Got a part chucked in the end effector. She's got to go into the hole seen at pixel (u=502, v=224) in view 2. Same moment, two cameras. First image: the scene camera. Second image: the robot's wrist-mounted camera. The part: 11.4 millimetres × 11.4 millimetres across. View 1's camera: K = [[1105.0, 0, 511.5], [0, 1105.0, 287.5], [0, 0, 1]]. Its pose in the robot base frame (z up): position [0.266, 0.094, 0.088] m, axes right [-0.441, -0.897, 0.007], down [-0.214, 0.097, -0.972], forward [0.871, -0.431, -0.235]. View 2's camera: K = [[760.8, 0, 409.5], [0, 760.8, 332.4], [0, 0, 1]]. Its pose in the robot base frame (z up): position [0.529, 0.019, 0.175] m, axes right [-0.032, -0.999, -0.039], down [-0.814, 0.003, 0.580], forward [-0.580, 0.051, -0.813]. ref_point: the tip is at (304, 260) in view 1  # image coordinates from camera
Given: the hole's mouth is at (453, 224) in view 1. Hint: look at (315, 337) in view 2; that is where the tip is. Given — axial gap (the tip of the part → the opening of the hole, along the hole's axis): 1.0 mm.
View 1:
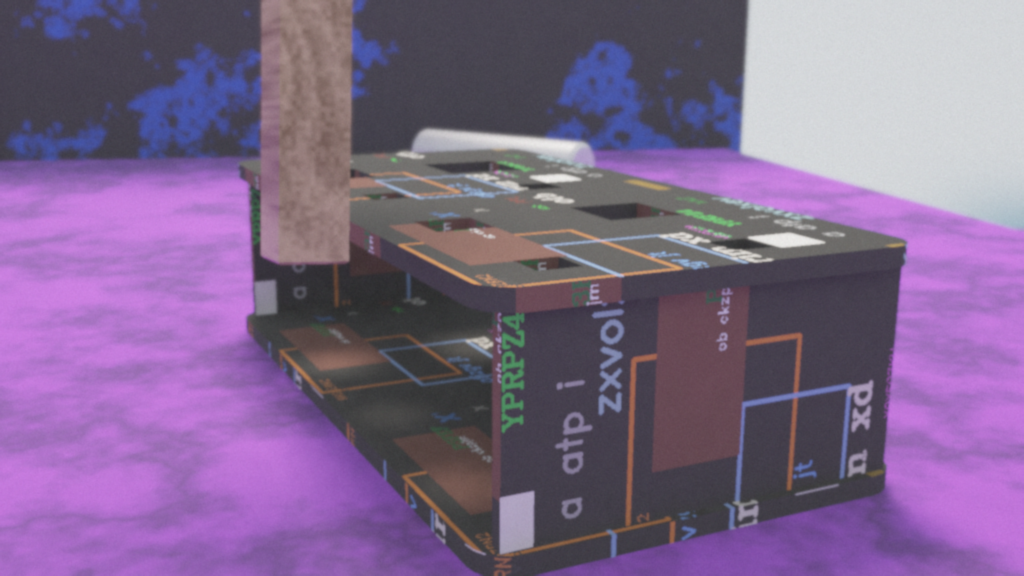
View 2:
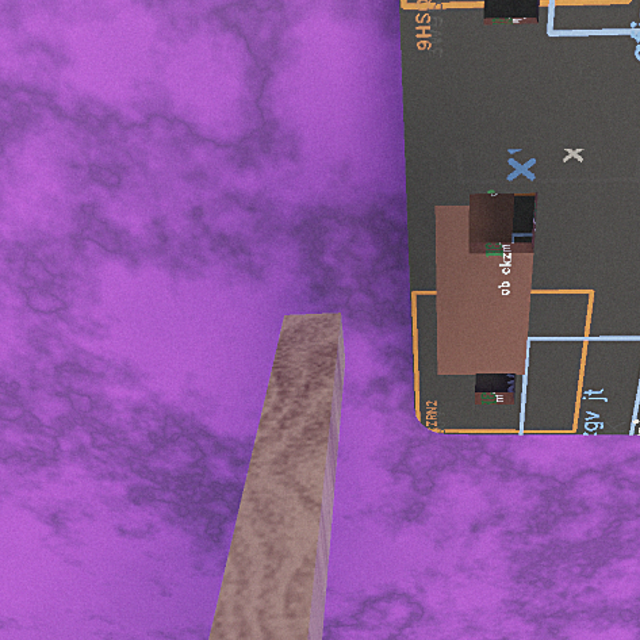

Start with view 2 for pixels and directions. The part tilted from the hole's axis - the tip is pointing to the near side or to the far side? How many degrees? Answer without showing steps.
far side, 5 deg
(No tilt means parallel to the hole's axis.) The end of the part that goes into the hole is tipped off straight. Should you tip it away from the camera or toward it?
toward
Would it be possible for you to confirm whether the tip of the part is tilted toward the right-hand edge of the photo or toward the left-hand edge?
It is tilted toward the left-hand edge.
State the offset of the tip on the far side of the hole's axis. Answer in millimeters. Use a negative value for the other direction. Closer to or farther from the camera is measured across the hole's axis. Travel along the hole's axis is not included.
28.8
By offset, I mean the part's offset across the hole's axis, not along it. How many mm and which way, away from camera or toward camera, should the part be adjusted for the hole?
28.8 mm toward the camera.
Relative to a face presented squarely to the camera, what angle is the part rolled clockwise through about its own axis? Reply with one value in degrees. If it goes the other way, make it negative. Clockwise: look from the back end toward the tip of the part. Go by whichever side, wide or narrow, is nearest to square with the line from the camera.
-13
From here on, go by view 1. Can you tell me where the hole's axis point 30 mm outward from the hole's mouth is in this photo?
(453, 69)
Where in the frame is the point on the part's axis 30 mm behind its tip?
(305, 72)
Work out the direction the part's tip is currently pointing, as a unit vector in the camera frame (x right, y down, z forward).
[-0.03, 0.99, 0.13]
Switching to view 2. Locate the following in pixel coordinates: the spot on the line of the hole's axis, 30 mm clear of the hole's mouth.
(514, 315)
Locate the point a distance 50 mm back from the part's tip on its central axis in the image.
(289, 510)
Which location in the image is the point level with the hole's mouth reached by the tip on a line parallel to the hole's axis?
(316, 334)
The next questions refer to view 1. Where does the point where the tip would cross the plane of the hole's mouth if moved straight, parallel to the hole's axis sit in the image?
(304, 266)
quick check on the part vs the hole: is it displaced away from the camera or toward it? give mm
toward the camera, 36.0 mm
